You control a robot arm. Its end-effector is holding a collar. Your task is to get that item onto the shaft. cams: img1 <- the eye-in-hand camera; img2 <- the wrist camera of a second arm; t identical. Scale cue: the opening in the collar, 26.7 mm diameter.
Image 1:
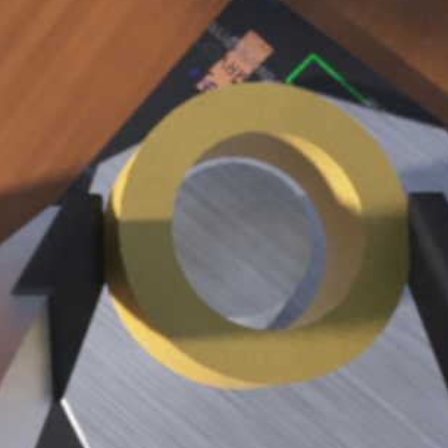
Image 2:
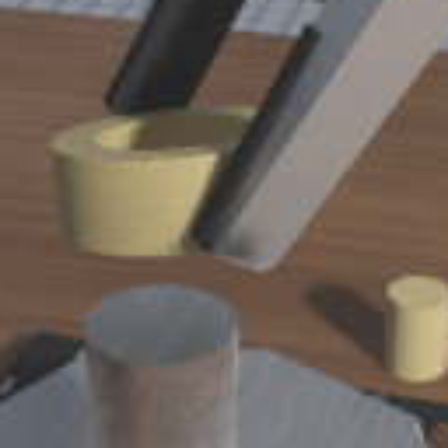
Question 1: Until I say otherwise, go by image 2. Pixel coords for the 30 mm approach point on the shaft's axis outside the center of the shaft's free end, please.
[159, 159]

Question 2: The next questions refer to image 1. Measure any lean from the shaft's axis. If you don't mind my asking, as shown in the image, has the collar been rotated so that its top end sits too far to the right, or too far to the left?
Its top end sits 14° too far to the right.

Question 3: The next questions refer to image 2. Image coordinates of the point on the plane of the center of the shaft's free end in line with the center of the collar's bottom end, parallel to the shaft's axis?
[185, 318]

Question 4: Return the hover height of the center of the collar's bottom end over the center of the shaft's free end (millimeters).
18.1 mm

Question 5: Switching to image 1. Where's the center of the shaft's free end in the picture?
[233, 239]

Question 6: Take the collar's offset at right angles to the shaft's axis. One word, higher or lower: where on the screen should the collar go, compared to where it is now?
higher

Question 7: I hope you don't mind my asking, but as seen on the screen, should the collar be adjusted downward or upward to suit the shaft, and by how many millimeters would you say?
Upward, 4.2 mm

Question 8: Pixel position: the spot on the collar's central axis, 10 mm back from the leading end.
[259, 234]

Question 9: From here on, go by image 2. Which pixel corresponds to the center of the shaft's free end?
[161, 323]

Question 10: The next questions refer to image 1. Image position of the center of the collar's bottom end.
[239, 246]

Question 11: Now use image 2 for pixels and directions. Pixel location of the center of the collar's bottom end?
[185, 221]

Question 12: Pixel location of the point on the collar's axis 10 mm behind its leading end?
[179, 161]

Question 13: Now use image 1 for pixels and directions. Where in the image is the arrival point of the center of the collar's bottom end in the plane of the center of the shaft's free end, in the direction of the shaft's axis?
[235, 265]

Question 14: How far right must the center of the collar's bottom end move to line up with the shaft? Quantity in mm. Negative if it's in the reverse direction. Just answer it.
-0.2

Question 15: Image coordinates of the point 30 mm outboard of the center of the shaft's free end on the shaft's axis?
[241, 201]

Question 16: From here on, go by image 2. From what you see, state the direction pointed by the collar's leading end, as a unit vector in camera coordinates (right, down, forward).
[0.06, 0.98, 0.19]

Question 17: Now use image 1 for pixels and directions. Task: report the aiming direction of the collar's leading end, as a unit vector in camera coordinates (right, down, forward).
[-0.28, 0.25, 0.93]
